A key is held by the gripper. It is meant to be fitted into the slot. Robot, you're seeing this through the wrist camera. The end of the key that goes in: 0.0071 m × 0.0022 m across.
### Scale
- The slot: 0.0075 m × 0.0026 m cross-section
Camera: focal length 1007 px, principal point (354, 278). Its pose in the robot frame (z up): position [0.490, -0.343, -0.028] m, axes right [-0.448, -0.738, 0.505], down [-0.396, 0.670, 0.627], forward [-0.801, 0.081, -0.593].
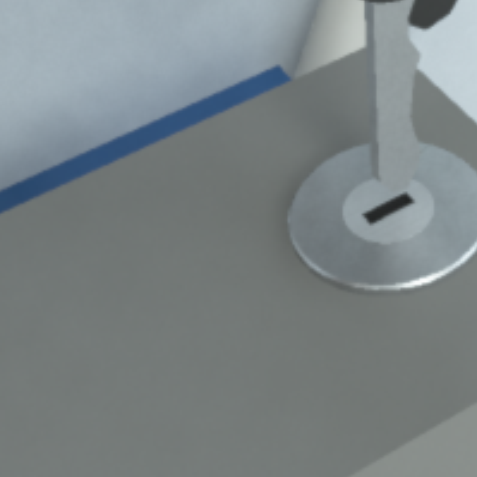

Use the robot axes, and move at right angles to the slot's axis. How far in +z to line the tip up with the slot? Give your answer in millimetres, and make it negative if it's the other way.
1
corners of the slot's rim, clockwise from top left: (361, 214), (405, 192), (415, 202), (370, 225)
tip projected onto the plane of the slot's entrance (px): (398, 195)
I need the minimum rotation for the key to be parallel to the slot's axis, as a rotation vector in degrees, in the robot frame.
[-2, -5, 7]
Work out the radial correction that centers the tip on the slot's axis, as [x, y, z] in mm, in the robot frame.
[1.0, 2.3, 1.4]
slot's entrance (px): (388, 208)
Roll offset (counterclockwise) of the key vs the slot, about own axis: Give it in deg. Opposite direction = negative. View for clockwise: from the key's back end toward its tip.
1
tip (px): (397, 187)
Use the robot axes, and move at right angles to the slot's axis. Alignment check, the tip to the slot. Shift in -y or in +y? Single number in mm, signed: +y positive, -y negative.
2
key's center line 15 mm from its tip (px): (395, 96)
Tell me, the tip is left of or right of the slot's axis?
right
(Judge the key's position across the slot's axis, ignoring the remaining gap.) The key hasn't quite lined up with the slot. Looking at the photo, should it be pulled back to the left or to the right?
It should be pulled back to the left.
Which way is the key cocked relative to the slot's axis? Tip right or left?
left
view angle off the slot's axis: 44°
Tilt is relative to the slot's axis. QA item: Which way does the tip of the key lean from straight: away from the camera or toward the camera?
The tip leans 8° toward the camera.
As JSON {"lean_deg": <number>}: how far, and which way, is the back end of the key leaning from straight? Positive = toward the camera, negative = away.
{"lean_deg": -8}
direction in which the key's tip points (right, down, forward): [0.04, 0.74, 0.67]
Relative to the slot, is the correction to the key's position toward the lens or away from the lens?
Toward the lens
